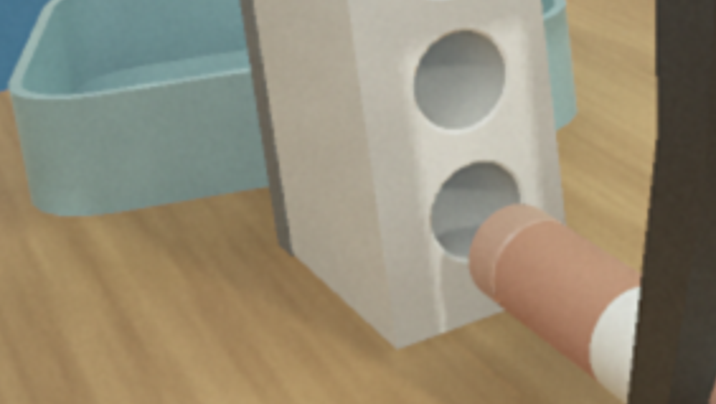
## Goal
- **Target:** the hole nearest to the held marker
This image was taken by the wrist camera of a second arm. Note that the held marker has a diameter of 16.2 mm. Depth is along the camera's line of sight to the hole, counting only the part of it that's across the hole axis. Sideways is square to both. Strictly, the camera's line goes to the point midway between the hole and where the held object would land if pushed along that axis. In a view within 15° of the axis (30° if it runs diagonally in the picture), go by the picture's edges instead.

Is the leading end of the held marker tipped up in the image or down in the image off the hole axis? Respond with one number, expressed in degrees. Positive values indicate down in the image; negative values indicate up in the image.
0

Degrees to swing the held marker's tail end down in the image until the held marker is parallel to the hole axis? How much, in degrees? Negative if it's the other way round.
0

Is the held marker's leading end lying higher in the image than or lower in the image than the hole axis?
Lower

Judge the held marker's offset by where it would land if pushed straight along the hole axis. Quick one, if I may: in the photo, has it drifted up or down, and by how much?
Down, 2.2 mm

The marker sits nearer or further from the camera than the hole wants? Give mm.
Further, 2.0 mm.

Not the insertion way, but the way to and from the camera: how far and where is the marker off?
2.0 mm too far from the camera
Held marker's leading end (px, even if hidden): (510, 249)
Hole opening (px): (478, 211)
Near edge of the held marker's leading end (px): (480, 229)
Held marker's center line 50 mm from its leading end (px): (681, 370)
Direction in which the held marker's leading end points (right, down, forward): [-0.54, -0.17, 0.82]
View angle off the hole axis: 33°
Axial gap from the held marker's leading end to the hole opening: 11.4 mm
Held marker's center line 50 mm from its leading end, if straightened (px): (679, 367)
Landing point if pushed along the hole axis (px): (478, 227)
